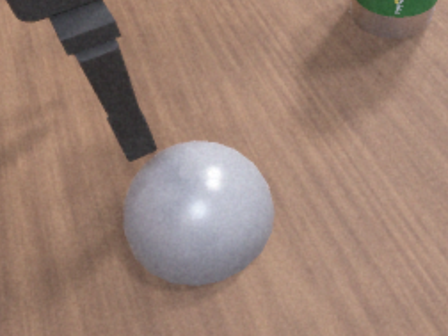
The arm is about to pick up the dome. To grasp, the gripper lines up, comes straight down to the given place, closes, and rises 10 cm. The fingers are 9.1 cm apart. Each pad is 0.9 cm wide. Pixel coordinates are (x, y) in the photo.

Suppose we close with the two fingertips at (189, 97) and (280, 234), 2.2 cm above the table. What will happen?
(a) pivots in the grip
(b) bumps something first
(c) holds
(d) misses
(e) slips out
e
